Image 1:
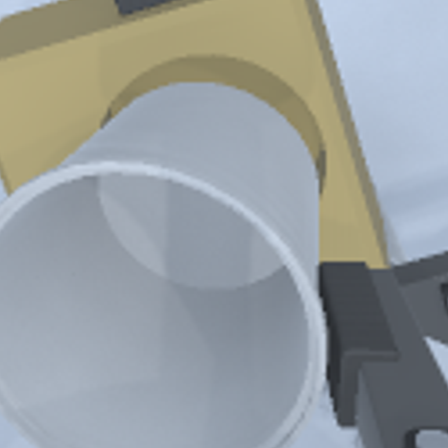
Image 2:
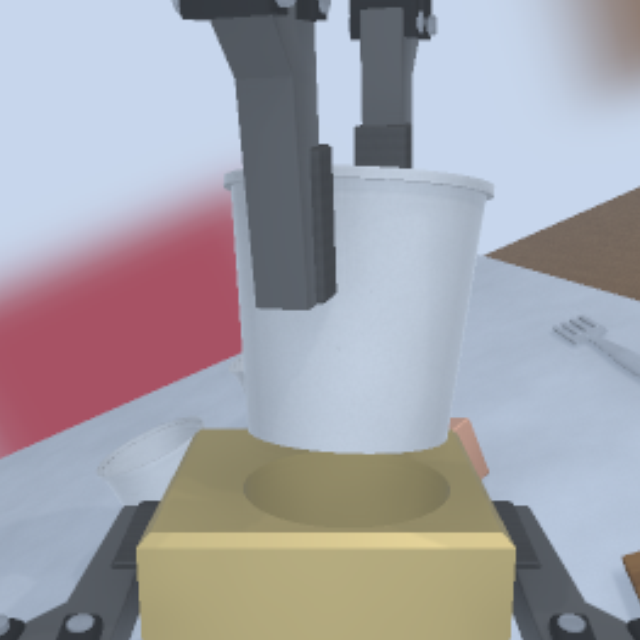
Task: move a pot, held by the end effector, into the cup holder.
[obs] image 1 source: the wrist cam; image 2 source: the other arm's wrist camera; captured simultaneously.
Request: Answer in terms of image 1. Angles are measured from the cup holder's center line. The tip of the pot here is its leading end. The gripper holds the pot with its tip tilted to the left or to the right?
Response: The tip is tilted to the right.
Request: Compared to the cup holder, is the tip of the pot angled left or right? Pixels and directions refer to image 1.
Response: Right.
